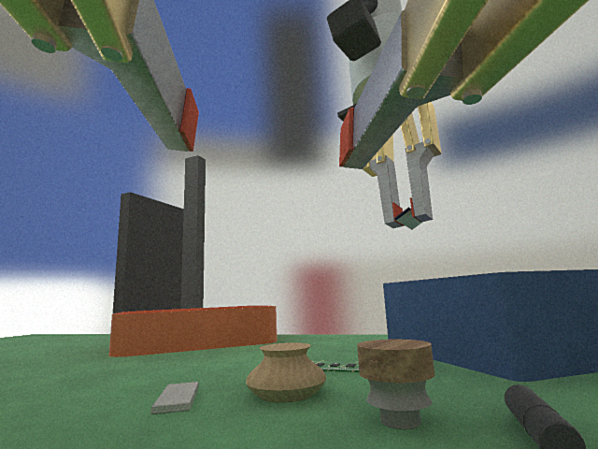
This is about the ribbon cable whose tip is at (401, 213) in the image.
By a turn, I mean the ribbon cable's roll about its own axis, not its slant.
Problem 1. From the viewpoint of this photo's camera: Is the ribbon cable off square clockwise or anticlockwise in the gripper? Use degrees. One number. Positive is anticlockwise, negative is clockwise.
25

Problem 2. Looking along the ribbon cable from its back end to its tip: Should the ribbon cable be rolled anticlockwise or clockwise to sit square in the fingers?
Anticlockwise

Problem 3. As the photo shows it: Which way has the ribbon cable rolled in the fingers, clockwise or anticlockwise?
Anticlockwise
